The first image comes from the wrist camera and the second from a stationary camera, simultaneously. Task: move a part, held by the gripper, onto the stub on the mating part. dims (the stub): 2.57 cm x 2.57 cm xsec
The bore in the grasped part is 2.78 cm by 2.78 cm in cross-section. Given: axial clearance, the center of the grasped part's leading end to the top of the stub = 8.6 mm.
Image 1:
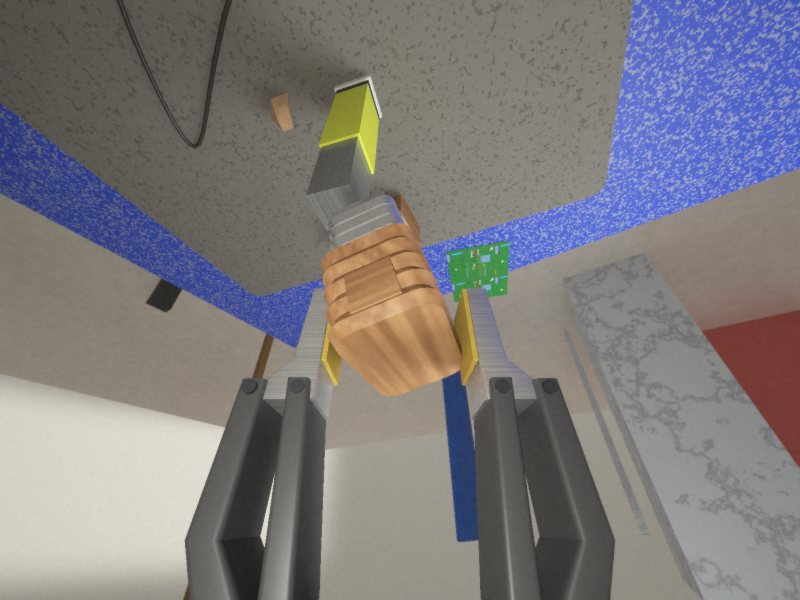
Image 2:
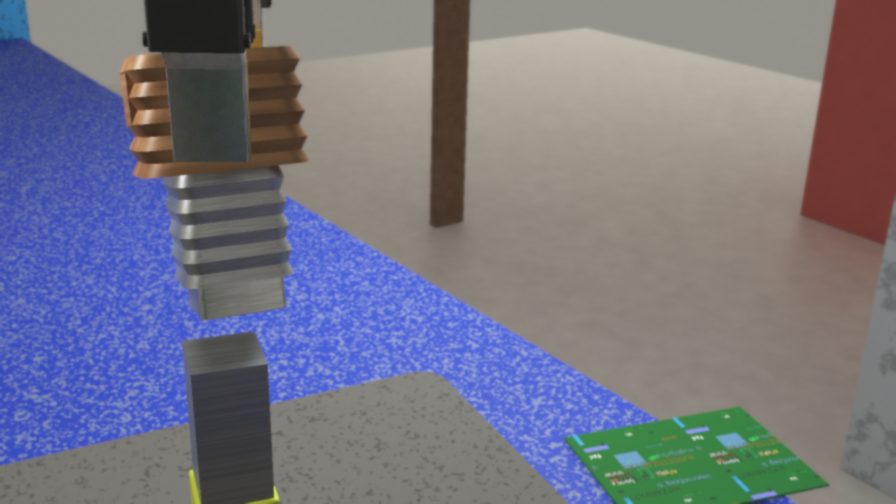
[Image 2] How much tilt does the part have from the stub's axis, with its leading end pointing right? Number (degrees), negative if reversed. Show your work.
Leading end at (237, 307)
30 mm back along its center line: (227, 224)
If it were straight, that would be at (232, 229)
The difference has a component of 4.2 px left
At about 2.9 px/mm, that's 4.2 / 2.9 = 1.4 mm
Its tail end leans asin(1.4 / 30) = 3° that way, so its leading end points right
=> 3

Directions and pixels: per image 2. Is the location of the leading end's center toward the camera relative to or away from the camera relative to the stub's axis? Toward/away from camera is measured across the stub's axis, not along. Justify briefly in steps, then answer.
Image 2: leading end at (237, 307), stub at (223, 352)
Image 1: leading end at (368, 223), stub at (337, 209)
Let g be the gap along the axis, d the offset away from image 2's camera, and s the offset to the right in image 2
s ≈ 5.6 mm
In image 2 it looks 15.7 mm out along the axis: 0.88 g + 0.47 d = 15.7
In image 1 it looks 18.0 mm across the axis (right is positive): 0.89 d + 0.46 s = 18.0
Solving: g = 8.6 mm, d = 17.3 mm
=> Away

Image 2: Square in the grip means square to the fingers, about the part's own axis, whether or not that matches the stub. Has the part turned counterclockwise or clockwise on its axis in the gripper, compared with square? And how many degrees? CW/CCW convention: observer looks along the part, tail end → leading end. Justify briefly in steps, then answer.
Across its leading end, its midline runs from (195, 313) to (278, 300)
Square in the fingers, that would run from (195, 310) to (278, 303)
So it's rolled about 19° counterclockwise
=> Counterclockwise, 19°

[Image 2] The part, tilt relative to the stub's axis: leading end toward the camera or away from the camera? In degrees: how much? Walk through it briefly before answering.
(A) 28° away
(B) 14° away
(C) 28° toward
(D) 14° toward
If it were straight, the part would be seen about 65° from end-on
It's seen about 79° from end-on
Its tail end leans 79 - 65 = 14° away from the camera, so its leading end points toward the camera
=> D

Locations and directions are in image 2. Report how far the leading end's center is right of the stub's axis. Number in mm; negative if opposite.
5.6

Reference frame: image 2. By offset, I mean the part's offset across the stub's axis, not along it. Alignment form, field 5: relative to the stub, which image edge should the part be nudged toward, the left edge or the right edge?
Left edge

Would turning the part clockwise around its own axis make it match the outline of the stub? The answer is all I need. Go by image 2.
Yes

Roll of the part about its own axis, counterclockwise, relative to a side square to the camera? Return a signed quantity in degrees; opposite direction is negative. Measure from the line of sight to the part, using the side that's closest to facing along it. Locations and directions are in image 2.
10
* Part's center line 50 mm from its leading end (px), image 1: (386, 283)
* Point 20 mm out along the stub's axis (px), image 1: (332, 232)
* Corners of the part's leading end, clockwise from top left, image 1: (331, 212), (382, 189), (400, 232), (355, 251)
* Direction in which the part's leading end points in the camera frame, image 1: [-0.23, -0.72, 0.65]
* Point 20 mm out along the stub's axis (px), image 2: (220, 300)
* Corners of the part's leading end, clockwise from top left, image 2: (188, 306), (268, 294), (287, 307), (202, 321)
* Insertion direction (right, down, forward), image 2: [-0.02, 0.92, 0.38]
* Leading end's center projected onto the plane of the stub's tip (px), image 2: (238, 328)
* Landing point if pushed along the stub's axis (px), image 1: (368, 213)
